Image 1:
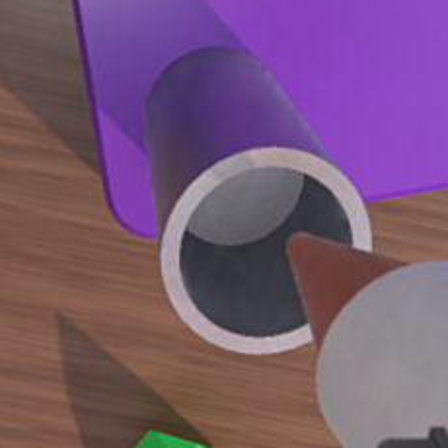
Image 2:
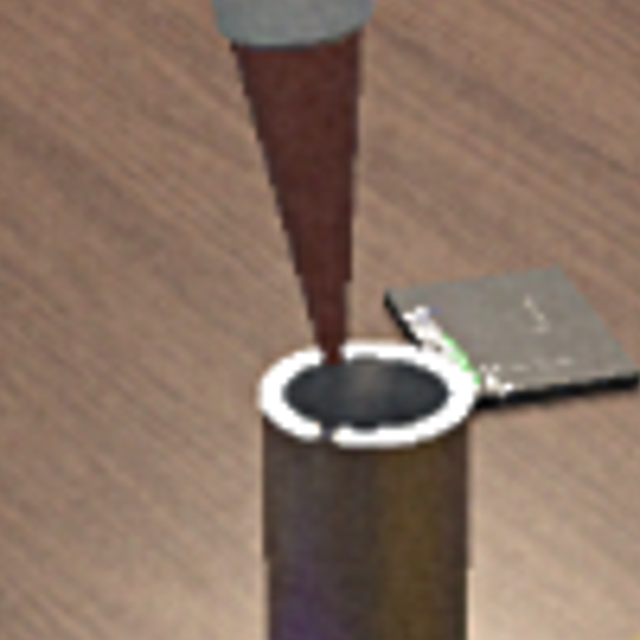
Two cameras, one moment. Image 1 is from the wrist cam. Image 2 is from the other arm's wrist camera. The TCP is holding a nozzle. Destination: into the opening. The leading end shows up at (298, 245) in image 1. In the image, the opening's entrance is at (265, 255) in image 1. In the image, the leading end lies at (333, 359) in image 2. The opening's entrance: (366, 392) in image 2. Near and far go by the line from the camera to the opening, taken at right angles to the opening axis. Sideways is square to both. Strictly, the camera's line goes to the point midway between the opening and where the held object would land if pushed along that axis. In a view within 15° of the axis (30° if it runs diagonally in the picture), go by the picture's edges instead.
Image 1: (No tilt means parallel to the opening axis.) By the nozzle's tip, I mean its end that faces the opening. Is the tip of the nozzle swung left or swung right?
It's swung left.
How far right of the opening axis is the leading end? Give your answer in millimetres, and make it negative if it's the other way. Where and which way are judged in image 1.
2.7
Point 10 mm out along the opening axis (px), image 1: (281, 294)
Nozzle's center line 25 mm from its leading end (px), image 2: (300, 63)
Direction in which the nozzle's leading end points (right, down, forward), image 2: [0.10, 0.87, 0.48]
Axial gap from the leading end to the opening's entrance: 2.7 mm
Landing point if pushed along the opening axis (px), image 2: (333, 389)
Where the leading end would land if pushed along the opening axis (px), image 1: (294, 236)
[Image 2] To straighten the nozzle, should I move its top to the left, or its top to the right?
Top to the right
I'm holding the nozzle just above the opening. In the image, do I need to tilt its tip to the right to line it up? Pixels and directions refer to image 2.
No
